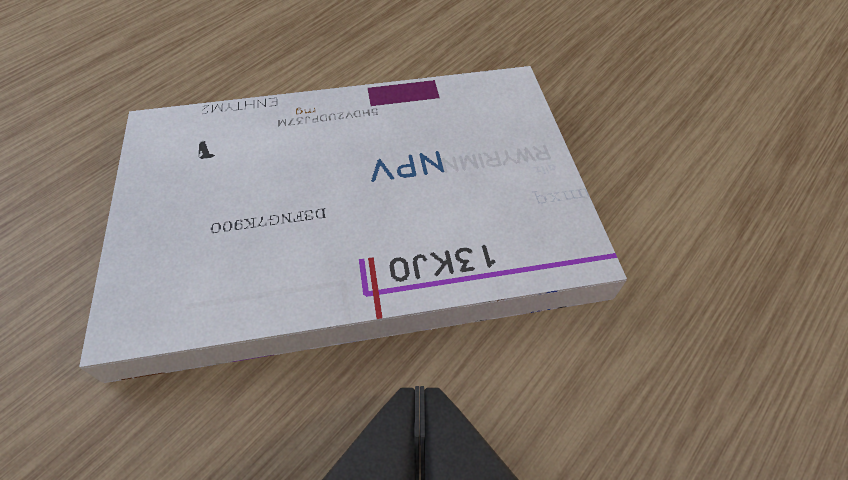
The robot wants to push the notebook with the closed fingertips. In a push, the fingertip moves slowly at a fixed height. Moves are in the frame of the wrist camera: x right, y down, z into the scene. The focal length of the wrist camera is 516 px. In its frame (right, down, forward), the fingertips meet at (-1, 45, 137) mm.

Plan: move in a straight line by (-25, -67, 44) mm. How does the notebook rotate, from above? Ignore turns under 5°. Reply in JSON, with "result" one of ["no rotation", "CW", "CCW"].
{"result": "no rotation"}

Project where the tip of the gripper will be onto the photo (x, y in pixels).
(348, 178)

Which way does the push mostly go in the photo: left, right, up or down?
up

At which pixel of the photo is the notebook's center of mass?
(352, 198)

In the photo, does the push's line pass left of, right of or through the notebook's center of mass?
Through it

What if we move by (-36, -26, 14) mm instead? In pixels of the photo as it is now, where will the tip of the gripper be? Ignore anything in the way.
(297, 307)
